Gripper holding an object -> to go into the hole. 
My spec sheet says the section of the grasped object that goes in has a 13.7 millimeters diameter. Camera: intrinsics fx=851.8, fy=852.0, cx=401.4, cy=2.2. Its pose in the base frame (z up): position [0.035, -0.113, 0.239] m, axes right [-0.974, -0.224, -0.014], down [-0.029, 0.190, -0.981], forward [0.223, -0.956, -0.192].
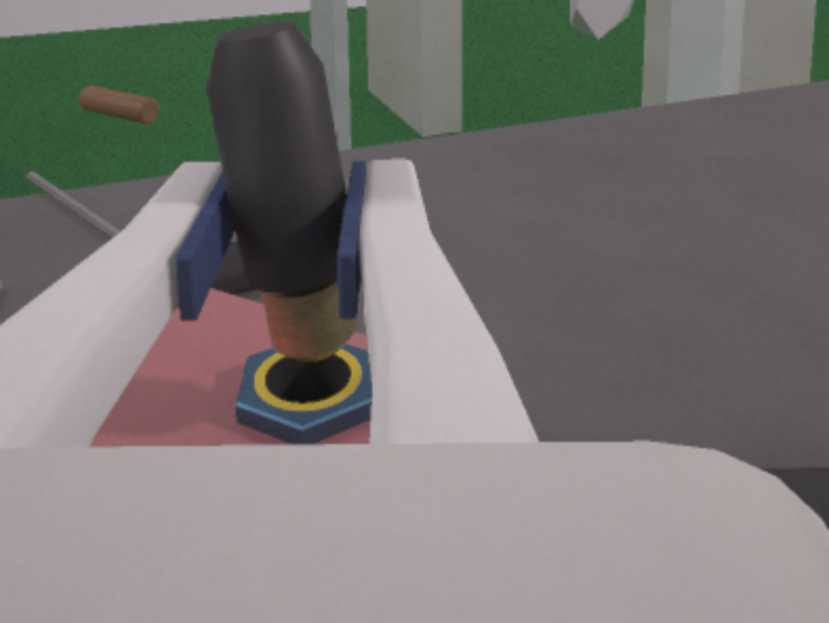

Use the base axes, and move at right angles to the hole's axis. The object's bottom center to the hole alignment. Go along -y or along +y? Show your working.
Move right ≈ -1.5 mm, along [-0.94, -0.34, 0.00]
Move to the far side ≈ 5.1 mm, along [0.34, -0.94, 0.00]
y: -1.5 × -0.34 + 5.1 × -0.94 = -4.3 mm
So: -y
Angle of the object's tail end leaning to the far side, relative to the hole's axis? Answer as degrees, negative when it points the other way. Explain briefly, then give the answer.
If it were straight, the object would be seen about 57° from end-on
It's seen about 59° from end-on
Its tail end leans 59 - 57 = 2° to the far side, so its bottom points to the near side
So: 2
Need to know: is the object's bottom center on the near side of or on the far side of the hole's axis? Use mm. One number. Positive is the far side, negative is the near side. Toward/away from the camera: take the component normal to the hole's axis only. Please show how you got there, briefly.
Bottom at (316, 343), hole at (308, 375)
Gap along the axis ≈ 9.1 mm
Pushed straight in, it lands at (318, 394)
Its miss has a component of 19.3 px to the near side
Scale that way ≈ 3.81 px/mm
Offset = 19.3 / 3.81 = 5.1 mm
So: -5.1
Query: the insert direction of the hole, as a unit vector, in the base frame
[0.00, 0.00, -1.00]
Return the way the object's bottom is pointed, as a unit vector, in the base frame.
[-0.14, -0.02, -0.99]
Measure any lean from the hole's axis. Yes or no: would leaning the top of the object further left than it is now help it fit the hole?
no
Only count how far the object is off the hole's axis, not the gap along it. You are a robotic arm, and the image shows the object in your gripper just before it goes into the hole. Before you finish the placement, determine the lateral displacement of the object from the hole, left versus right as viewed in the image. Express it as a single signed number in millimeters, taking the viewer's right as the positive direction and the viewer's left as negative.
+1.5 mm
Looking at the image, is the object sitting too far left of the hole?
No
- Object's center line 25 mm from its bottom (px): (288, 197)
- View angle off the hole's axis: 56°
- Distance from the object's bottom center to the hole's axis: 5.3 mm
